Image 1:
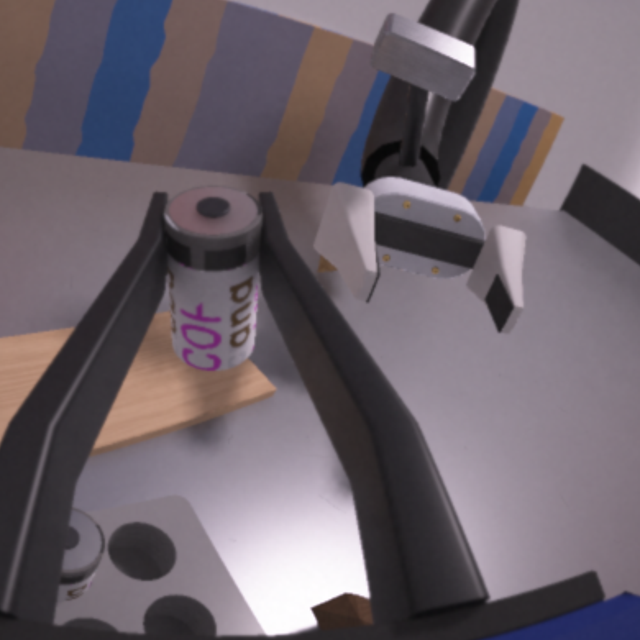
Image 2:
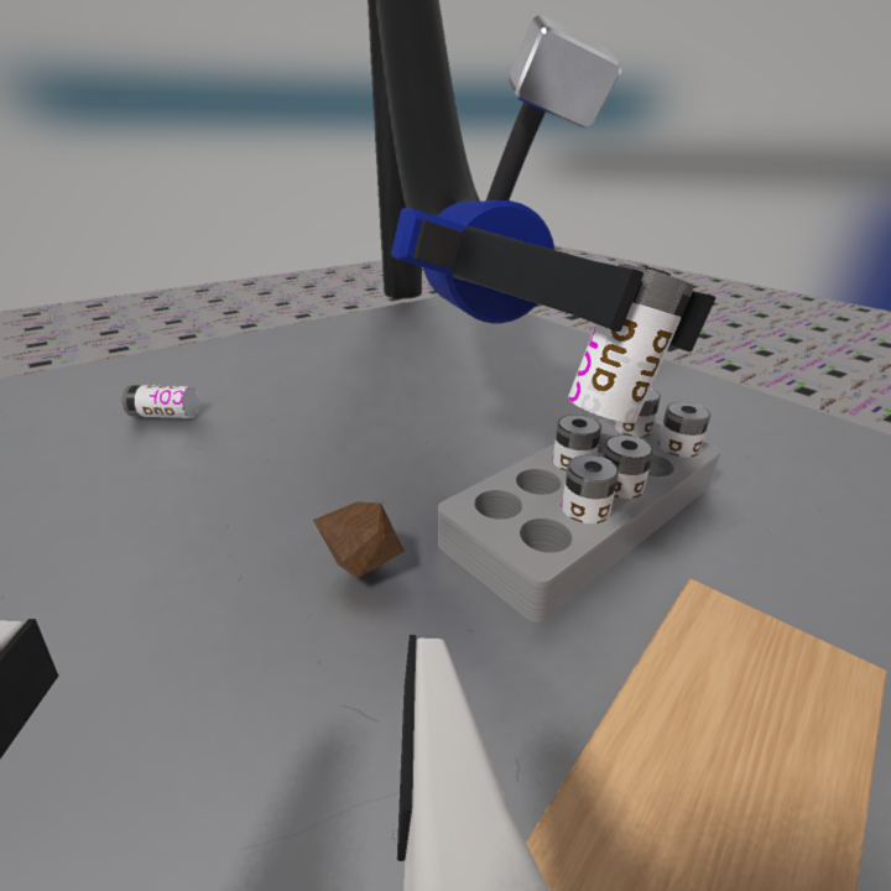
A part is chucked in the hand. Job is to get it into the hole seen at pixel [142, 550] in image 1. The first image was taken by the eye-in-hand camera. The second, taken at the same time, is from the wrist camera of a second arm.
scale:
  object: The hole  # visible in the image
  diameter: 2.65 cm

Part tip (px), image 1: (213, 341)
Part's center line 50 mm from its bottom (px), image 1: (213, 209)
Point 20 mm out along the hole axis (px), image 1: (154, 527)
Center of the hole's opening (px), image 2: (545, 534)
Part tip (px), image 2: (601, 409)
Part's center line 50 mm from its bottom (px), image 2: (656, 274)
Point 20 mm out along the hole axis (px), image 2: (550, 503)
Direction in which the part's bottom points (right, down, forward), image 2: [-0.28, 0.90, 0.34]
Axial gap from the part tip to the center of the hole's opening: 86.7 mm
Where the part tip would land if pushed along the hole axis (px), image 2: (571, 578)
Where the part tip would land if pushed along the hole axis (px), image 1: (149, 487)
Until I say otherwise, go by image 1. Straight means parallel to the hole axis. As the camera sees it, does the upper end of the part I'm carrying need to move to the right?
Yes
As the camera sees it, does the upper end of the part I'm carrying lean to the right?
No
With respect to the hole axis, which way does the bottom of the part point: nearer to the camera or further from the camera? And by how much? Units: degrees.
Further, 10.9°
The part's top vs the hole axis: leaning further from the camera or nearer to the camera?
Nearer
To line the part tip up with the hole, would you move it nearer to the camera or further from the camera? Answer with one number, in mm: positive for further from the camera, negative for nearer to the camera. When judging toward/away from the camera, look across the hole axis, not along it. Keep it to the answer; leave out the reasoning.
-30.1
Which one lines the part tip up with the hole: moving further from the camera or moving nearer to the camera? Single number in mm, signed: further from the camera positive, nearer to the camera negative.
-30.1
